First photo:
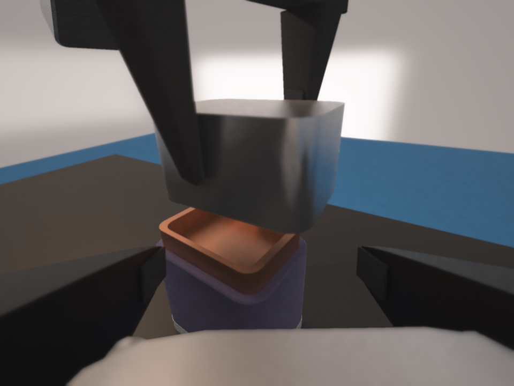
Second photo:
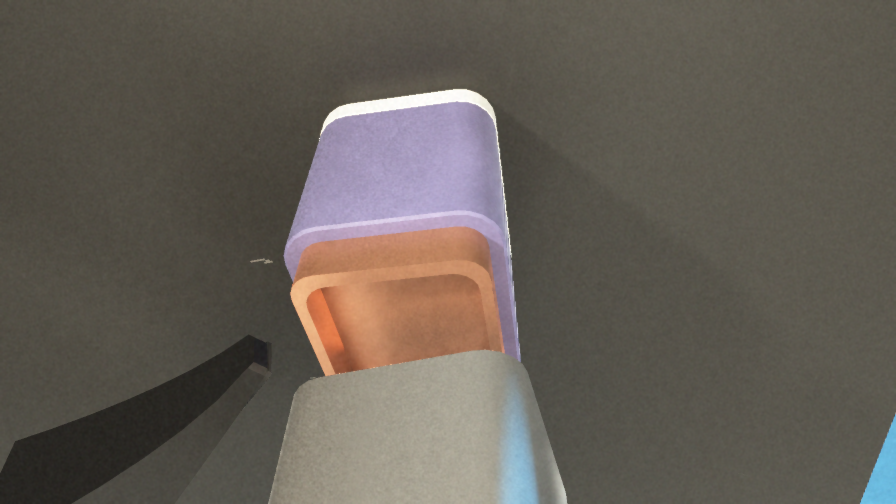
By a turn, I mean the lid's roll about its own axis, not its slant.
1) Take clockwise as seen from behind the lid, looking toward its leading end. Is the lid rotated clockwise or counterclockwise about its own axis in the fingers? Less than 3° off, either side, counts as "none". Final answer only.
Counterclockwise
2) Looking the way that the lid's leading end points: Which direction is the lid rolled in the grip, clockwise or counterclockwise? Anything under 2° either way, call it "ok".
Counterclockwise
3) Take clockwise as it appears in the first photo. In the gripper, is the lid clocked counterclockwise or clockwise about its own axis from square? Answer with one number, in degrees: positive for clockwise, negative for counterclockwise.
-17
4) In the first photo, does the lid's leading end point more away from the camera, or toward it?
Away
